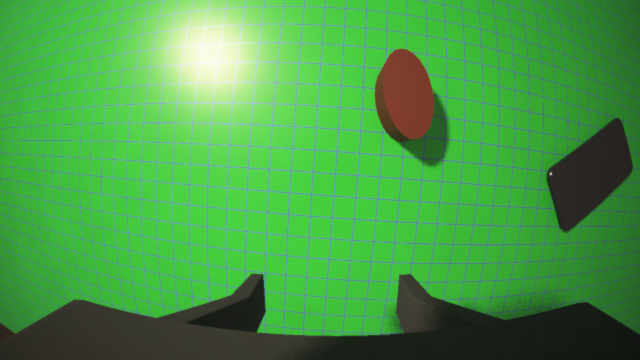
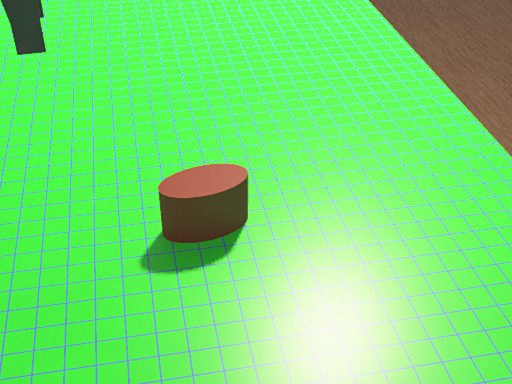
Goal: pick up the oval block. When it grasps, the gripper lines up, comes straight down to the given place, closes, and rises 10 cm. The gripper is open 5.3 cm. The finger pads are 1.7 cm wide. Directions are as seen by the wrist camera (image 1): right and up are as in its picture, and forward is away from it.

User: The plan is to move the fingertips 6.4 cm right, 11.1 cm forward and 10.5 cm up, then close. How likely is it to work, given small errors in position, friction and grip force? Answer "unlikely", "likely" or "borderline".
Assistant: likely

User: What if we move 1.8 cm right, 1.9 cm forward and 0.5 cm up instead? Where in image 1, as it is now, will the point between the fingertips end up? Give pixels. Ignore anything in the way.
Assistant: [368, 269]

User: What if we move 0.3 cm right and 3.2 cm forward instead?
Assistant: [334, 272]
